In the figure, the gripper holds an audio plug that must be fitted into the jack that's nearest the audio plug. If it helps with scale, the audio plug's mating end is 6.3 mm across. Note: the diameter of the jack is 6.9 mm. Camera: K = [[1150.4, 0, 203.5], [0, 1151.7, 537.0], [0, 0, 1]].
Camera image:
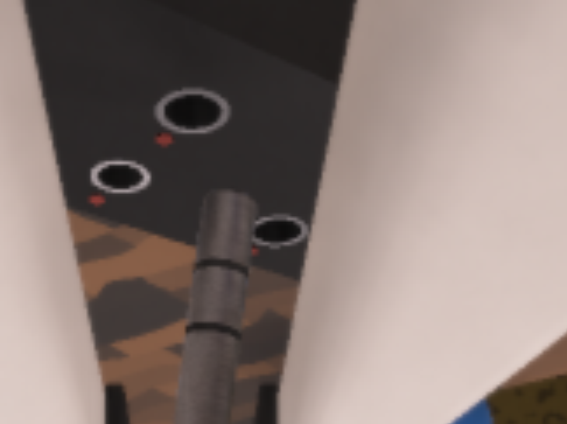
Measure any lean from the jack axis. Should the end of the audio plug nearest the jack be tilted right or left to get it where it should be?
left
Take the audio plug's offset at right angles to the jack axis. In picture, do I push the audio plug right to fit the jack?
No
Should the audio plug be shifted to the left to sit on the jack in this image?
Yes
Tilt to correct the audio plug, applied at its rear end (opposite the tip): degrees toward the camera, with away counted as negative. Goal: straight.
4°
